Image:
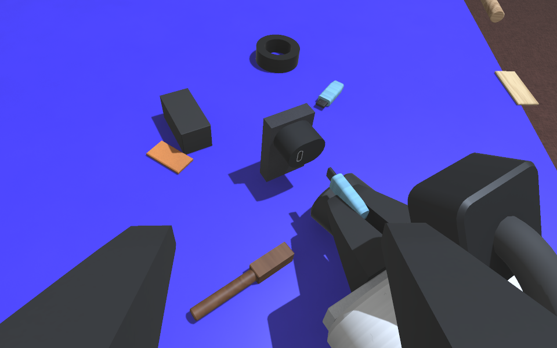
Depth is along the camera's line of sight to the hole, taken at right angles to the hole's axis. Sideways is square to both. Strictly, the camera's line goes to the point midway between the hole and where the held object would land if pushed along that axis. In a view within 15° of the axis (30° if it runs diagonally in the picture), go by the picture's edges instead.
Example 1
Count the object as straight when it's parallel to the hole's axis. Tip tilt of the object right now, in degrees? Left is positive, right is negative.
-1.9°
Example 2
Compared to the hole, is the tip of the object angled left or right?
Right.
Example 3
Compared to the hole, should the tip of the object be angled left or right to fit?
Left.
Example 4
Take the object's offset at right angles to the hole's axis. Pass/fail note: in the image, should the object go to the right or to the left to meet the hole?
To the left
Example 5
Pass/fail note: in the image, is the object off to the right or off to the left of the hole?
Off to the right
